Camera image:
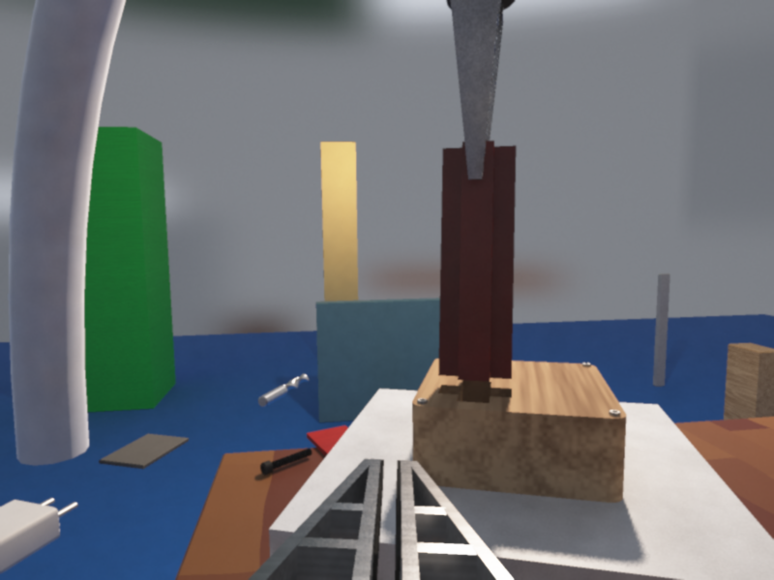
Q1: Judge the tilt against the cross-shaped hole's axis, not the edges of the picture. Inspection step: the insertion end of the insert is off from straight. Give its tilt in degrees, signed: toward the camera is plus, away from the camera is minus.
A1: 6°

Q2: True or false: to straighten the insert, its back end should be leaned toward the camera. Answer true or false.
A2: true

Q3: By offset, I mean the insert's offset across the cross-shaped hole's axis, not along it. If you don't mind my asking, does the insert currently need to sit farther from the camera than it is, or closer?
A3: closer
